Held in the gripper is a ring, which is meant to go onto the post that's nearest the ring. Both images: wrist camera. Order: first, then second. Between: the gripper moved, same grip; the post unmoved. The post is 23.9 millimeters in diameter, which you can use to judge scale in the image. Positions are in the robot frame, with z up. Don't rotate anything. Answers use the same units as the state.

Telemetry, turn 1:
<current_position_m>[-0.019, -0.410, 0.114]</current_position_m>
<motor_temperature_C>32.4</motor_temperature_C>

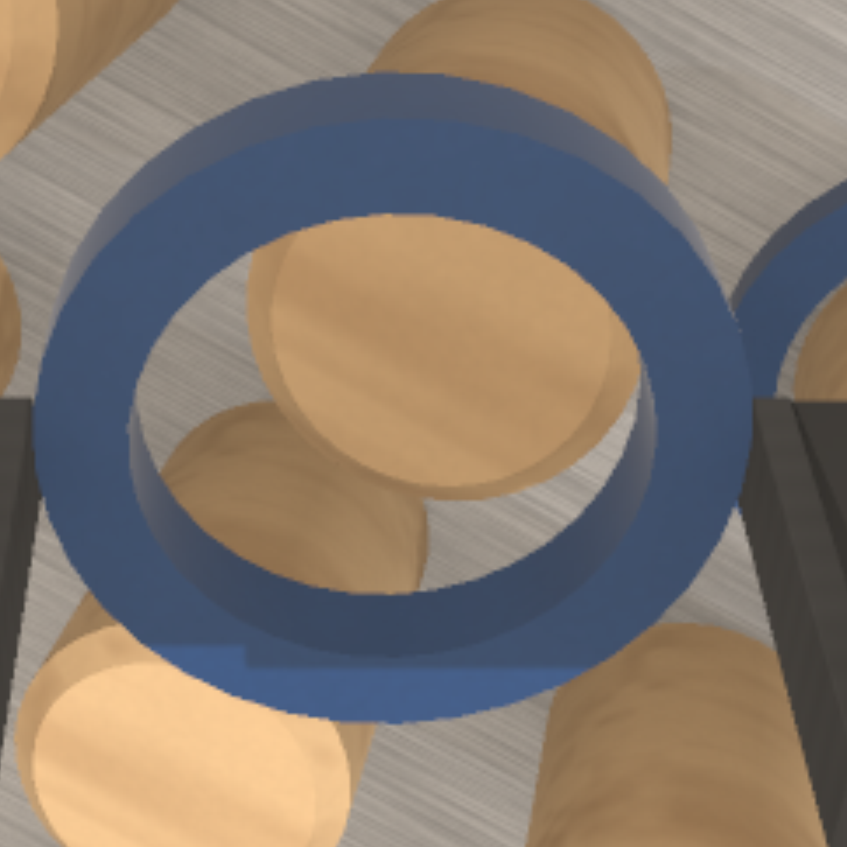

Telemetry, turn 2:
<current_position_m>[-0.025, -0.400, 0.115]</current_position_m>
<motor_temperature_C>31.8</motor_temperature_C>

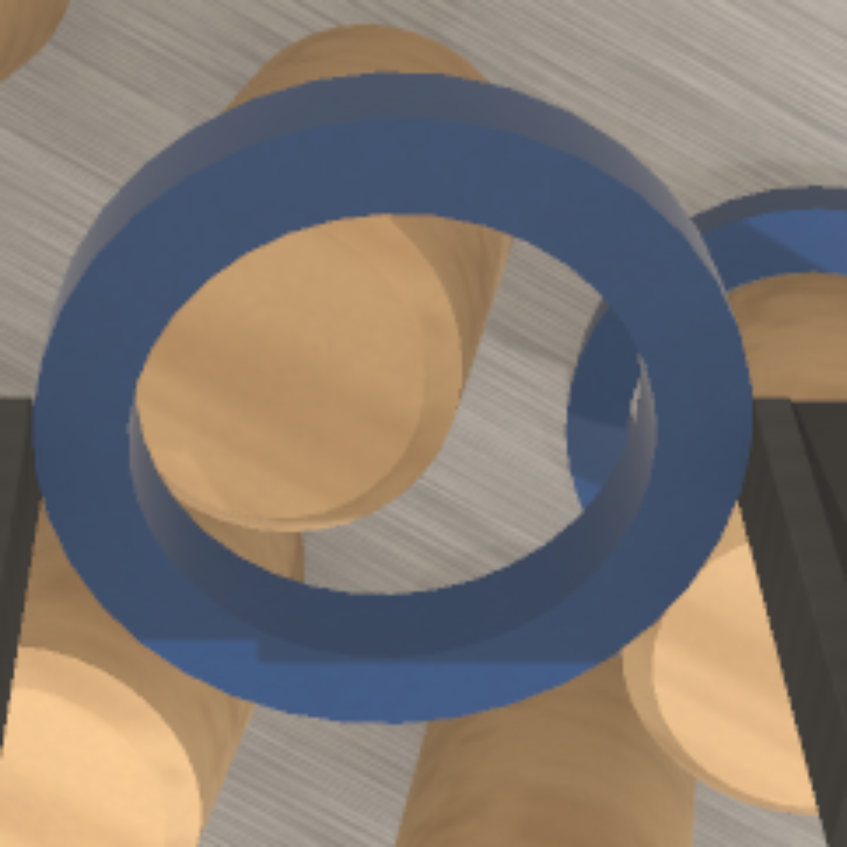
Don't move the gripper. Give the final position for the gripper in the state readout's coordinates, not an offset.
[-0.025, -0.400, 0.115]
